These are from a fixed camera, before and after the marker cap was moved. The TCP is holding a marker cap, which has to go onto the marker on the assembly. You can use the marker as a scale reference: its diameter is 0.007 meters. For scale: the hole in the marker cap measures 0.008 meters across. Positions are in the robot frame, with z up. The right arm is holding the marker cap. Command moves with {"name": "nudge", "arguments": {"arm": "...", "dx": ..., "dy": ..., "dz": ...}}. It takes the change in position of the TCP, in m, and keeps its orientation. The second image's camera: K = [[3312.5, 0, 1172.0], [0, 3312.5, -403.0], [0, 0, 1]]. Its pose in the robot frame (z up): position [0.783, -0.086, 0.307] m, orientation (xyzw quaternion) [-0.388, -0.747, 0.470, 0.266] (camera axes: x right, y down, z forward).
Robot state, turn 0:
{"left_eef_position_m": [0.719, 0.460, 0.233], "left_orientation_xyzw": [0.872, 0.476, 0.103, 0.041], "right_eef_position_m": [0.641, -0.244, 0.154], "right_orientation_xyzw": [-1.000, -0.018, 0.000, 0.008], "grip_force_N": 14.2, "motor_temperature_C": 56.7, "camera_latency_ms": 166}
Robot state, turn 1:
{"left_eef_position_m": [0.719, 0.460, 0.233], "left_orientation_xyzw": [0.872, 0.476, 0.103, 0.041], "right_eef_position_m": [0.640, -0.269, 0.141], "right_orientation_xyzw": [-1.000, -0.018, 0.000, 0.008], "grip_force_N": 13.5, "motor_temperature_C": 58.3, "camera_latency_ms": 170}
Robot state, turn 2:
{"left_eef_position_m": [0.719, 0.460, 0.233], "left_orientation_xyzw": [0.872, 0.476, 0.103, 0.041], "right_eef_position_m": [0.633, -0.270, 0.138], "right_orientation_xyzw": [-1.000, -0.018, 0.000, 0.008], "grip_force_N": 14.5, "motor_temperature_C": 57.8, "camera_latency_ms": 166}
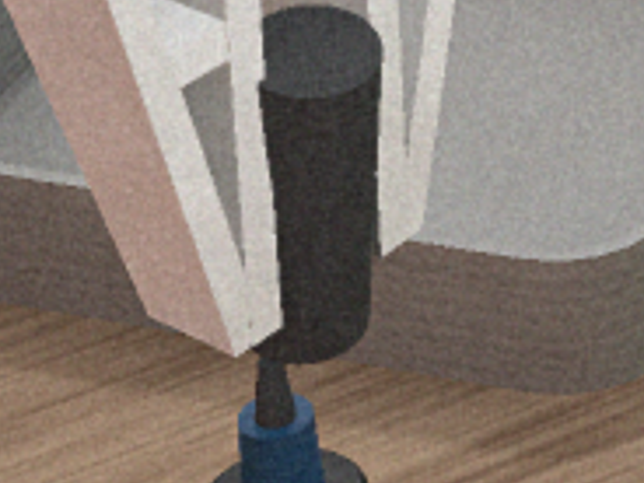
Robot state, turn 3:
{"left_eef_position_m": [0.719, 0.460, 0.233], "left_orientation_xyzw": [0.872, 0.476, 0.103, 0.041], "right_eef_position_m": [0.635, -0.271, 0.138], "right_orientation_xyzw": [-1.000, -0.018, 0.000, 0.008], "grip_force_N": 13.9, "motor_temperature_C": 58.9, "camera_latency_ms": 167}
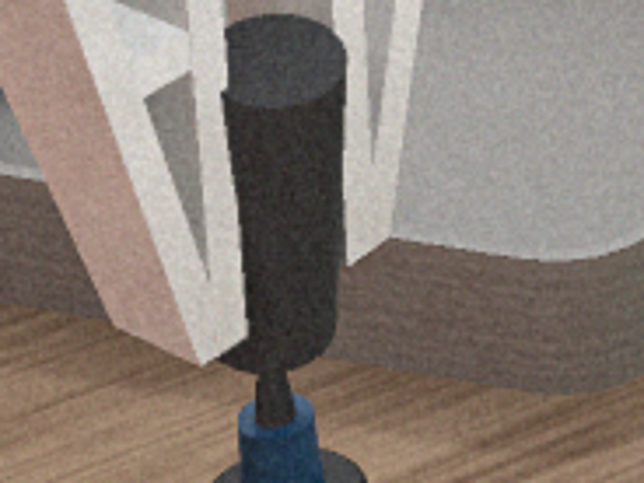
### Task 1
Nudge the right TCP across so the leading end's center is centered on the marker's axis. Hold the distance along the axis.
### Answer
{"name": "nudge", "arguments": {"arm": "right", "dx": 0.000, "dy": 0.000, "dz": 0.000}}
